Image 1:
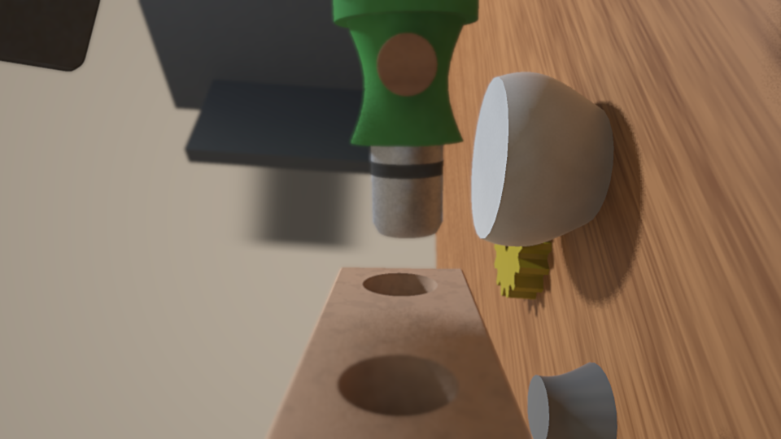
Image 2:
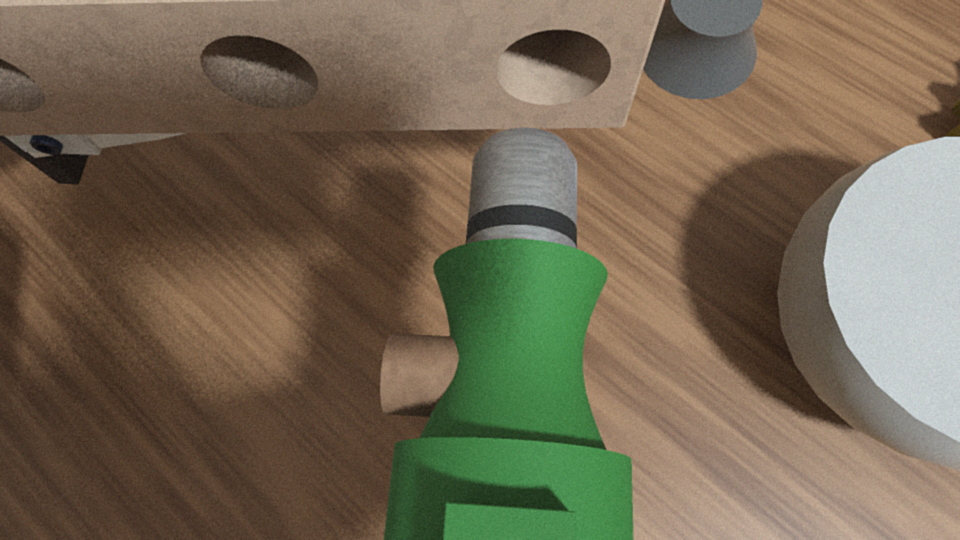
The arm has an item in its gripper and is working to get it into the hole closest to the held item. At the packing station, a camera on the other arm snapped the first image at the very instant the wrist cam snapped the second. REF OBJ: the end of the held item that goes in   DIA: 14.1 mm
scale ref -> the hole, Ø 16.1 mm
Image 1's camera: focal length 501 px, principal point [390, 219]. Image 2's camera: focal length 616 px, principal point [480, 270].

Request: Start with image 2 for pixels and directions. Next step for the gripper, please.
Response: Swing the item's rear end 3.1° to the right, pivoting on its tip. Move the item 4.2 mm to the right and 1.1 mm toward the viewer. Then push it straight in.
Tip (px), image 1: [407, 230]
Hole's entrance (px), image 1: [399, 283]
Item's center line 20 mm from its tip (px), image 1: [406, 130]
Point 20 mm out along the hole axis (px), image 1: [401, 191]
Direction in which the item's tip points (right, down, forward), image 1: [0.02, 0.97, 0.24]
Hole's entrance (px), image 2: [553, 70]
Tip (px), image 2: [524, 153]
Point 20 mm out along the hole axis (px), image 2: [558, 196]
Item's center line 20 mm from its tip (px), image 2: [518, 291]
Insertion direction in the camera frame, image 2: [0.01, -0.93, 0.36]
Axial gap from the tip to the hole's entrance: 12.6 mm
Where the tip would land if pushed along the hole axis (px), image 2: [523, 77]
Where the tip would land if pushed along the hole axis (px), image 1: [406, 290]
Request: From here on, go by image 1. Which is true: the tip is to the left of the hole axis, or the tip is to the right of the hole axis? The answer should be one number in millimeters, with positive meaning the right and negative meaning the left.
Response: 1.5
